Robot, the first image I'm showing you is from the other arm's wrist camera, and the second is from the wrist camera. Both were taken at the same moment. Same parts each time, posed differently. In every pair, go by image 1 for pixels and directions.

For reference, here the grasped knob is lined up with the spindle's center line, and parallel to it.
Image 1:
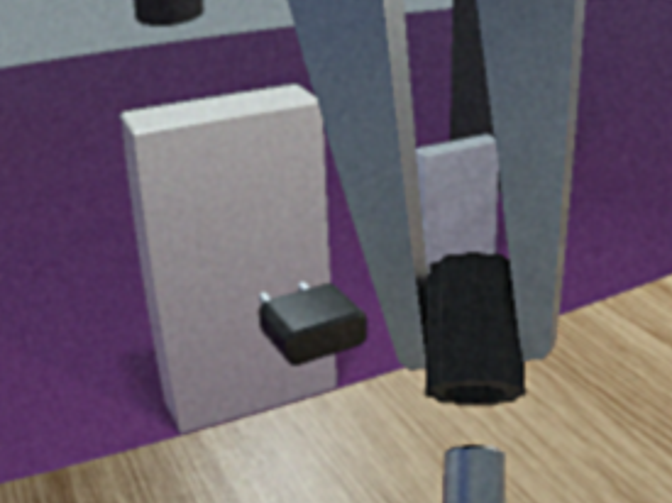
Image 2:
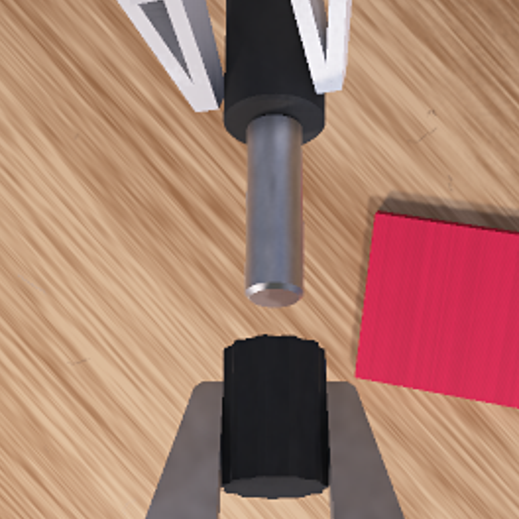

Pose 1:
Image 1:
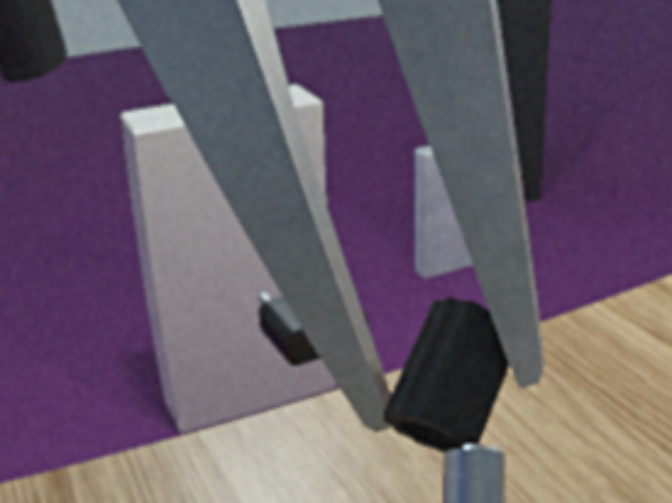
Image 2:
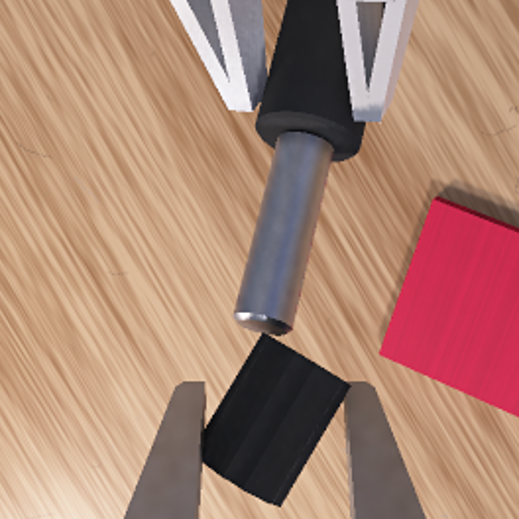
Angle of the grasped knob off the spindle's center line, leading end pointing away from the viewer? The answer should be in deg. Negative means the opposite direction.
-4

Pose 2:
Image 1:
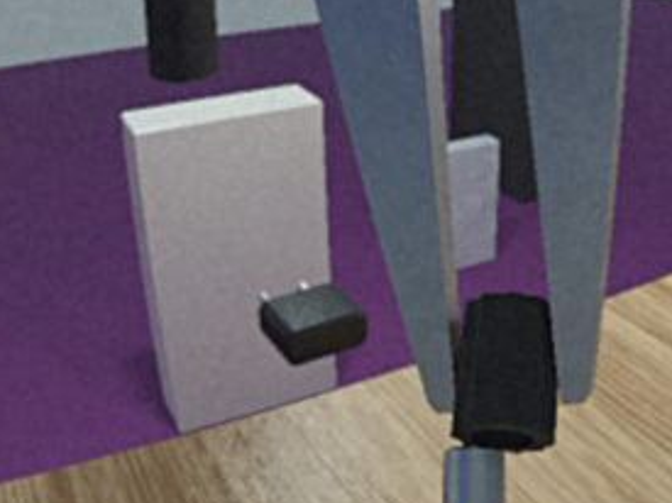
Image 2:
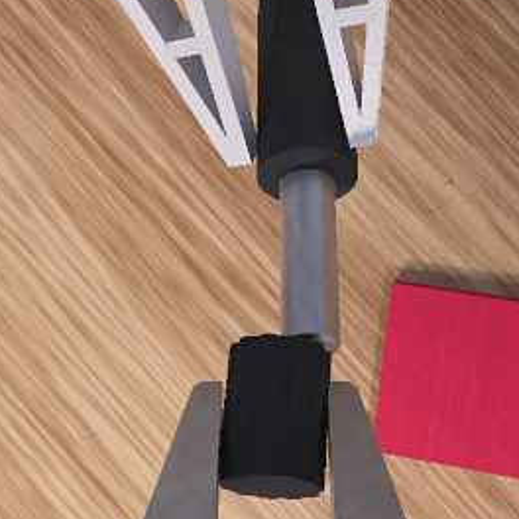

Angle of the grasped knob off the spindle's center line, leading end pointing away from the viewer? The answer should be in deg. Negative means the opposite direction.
-3

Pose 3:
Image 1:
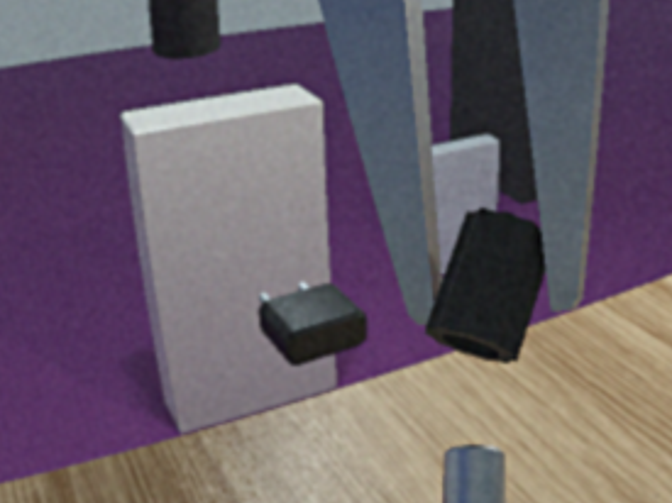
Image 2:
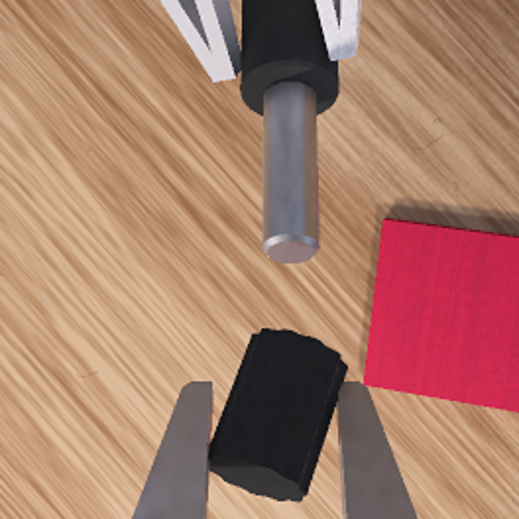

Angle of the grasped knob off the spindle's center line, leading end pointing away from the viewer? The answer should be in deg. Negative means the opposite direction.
6
